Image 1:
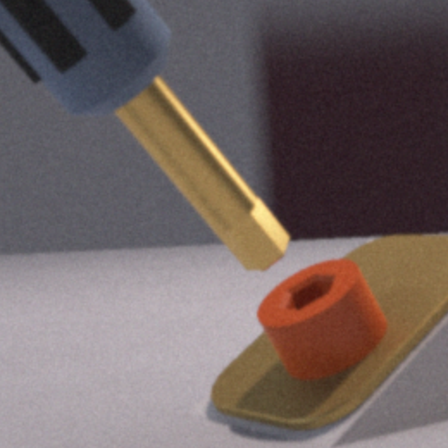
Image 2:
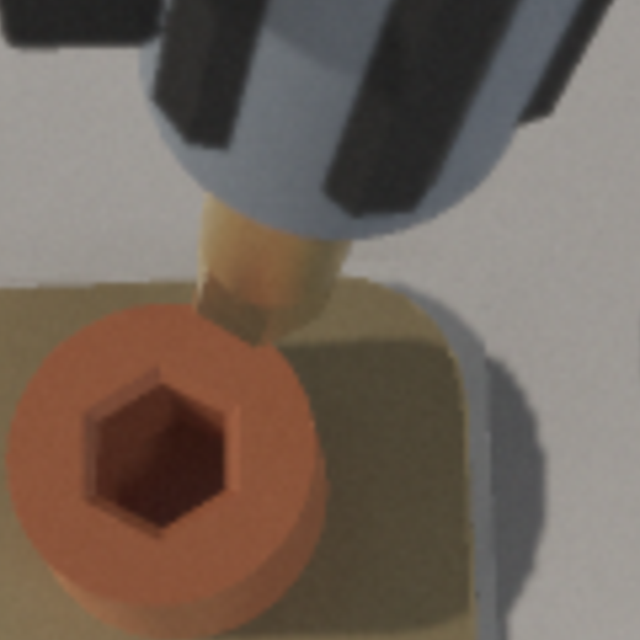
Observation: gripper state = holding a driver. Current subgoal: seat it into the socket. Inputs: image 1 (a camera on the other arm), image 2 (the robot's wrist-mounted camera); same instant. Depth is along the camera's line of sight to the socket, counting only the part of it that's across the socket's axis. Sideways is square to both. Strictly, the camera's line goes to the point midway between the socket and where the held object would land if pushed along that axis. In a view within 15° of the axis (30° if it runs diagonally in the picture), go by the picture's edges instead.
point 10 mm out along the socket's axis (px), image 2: [142, 413]
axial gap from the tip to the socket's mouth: 13.4 mm
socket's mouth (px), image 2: [160, 451]

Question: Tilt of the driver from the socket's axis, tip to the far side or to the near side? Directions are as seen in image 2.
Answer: far side

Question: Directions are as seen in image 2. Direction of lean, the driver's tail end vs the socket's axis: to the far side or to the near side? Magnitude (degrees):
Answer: 4° to the near side

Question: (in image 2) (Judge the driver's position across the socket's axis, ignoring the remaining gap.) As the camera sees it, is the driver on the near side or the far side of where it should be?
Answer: the far side

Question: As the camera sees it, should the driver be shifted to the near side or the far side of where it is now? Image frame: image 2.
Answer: the near side
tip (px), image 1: [269, 255]
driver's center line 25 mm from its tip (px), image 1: [179, 145]
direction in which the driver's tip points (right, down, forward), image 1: [0.59, 0.72, 0.37]
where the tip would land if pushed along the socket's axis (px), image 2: [276, 341]
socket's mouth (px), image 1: [307, 291]

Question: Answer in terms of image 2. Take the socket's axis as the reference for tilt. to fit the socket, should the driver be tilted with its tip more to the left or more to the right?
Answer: right
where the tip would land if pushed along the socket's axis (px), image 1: [305, 320]
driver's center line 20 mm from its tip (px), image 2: [292, 180]
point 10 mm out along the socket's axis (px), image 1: [282, 246]
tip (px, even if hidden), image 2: [258, 282]

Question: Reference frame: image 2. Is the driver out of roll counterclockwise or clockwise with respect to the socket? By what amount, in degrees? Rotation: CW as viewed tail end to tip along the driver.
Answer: 2° clockwise

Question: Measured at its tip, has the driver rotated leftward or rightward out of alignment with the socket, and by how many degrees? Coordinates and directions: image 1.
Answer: Rightward, 9°
